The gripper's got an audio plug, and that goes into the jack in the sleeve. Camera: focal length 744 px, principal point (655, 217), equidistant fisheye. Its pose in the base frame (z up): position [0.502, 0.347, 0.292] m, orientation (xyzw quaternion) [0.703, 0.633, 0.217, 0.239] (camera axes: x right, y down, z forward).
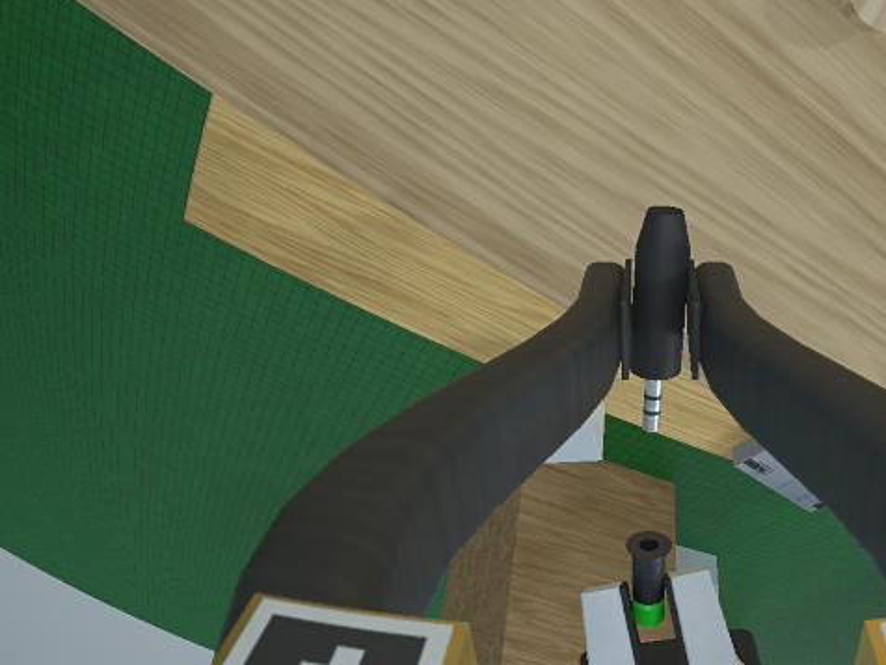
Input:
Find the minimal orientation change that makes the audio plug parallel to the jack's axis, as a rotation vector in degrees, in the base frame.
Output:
[-1, -1, 2]
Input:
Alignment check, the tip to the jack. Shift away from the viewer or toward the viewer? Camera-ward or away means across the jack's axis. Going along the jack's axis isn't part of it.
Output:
toward
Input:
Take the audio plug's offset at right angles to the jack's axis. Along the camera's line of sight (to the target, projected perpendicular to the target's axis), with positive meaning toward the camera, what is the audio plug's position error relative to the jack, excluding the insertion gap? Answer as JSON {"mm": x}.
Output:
{"mm": -3.8}
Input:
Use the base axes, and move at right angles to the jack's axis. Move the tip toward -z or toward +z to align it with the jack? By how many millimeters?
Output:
+z, 3.5 mm
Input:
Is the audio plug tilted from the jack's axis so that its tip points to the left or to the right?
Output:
left
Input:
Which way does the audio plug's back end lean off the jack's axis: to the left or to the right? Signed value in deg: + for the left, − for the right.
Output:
-3
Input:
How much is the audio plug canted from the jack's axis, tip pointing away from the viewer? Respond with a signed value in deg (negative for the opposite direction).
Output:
+1
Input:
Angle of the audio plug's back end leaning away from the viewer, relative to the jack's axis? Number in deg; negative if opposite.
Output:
-1
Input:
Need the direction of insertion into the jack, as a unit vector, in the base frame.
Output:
[0.91, -0.11, 0.39]
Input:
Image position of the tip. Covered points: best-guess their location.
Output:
(650, 429)
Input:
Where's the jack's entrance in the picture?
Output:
(648, 545)
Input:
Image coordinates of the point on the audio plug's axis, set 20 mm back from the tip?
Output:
(656, 340)
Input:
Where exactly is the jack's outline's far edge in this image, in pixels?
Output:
(649, 538)
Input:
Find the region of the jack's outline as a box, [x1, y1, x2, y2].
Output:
[639, 539, 658, 551]
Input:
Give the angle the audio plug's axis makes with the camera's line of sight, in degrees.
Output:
58°
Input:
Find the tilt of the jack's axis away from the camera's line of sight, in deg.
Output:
50°
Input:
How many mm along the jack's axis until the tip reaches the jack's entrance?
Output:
27.4 mm
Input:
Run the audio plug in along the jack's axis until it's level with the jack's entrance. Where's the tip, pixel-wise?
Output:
(649, 534)
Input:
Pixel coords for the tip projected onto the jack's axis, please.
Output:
(650, 439)
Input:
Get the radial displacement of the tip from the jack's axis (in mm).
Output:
3.8 mm
